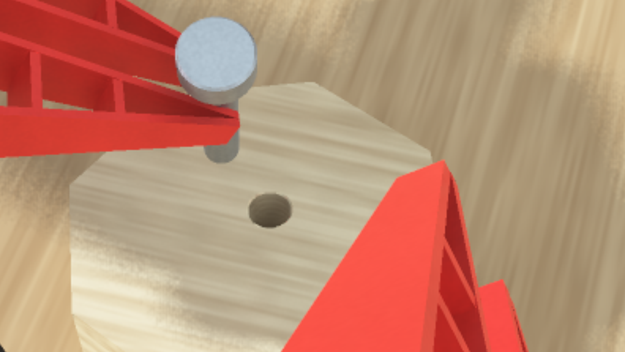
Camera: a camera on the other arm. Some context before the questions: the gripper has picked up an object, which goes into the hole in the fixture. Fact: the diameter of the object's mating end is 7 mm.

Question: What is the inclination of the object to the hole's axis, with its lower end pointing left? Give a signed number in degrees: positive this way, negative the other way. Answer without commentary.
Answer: 1

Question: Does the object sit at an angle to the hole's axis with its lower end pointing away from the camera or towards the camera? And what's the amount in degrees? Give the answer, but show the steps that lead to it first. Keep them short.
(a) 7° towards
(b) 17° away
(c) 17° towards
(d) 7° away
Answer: If it were straight, the object would be seen about 39° from end-on
It's seen about 22° from end-on
Its top leans 39 - 22 = 17° towards the camera, so its lower end points away from the camera
So: b

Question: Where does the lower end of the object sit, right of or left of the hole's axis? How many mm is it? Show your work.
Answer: Lower end at (221, 147), hole at (269, 209)
Gap along the axis ≈ 23.5 mm
Pushed straight in, it lands at (228, 216)
Its miss has a component of 41.9 px left
Scale that way ≈ 4.71 px/mm
Offset = 41.9 / 4.71 = 8.9 mm
So: 8.9 mm left

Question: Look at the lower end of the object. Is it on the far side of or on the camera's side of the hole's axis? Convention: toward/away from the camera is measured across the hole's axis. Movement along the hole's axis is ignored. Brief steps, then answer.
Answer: Lower end at (221, 147), hole at (269, 209)
Gap along the axis ≈ 23.5 mm
Pushed straight in, it lands at (228, 216)
Its miss has a component of 4.5 px towards the camera
Scale that way ≈ 3.8 px/mm
Offset = 4.5 / 3.8 = 1.2 mm
So: Camera's side

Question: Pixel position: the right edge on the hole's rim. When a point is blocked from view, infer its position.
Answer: (291, 207)

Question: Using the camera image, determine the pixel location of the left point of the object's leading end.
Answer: (203, 148)

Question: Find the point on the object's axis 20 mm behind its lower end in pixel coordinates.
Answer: (219, 105)

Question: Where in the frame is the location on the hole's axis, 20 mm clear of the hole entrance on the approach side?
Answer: (266, 150)

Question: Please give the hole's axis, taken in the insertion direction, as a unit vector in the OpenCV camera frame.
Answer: [0.01, 0.55, 0.83]

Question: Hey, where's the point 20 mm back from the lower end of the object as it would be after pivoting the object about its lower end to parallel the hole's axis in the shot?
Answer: (215, 79)
